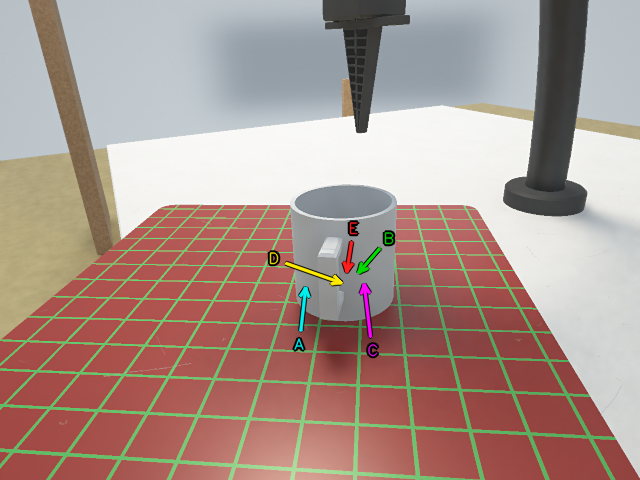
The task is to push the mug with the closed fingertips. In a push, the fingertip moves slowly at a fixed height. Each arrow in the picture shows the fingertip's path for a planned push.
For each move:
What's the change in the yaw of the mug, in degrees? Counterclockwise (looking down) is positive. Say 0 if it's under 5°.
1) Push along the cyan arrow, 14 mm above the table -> -21
